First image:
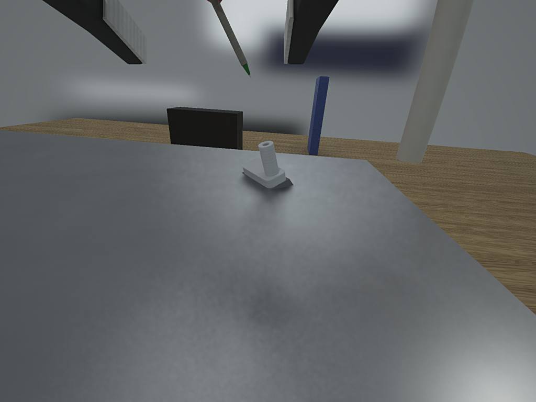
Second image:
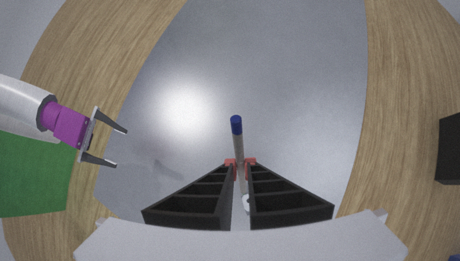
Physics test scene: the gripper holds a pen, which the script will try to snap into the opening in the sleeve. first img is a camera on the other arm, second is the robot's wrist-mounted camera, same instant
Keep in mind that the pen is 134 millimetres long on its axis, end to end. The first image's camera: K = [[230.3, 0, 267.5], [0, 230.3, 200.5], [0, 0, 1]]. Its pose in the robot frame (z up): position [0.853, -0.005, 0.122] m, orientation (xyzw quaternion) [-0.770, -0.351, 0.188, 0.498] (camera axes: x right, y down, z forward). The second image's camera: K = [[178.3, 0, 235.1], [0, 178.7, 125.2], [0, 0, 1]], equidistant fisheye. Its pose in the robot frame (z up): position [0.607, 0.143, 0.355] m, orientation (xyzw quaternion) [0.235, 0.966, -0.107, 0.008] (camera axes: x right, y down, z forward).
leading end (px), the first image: (251, 78)
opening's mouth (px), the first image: (265, 144)
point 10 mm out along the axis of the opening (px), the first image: (264, 136)
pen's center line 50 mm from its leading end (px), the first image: (227, 27)
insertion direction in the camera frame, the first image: [0.20, 0.79, 0.57]
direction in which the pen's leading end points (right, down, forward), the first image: [0.44, 0.73, 0.53]
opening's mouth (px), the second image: (249, 200)
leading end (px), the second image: (243, 195)
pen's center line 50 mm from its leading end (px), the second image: (241, 177)
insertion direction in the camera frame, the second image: [0.16, 0.48, 0.86]
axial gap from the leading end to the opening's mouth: 77.7 mm
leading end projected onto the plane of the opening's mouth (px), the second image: (249, 200)
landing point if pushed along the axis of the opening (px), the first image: (265, 144)
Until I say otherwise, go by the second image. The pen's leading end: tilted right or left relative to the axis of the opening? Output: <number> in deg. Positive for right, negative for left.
-5
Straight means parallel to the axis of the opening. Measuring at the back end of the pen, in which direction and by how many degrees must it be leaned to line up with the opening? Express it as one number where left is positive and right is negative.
+5°
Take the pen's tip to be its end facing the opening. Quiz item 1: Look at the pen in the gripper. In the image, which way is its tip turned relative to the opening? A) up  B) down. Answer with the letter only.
B
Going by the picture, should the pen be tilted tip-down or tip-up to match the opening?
tip-up
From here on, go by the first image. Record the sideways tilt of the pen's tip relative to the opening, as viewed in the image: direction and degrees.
Right, 14°
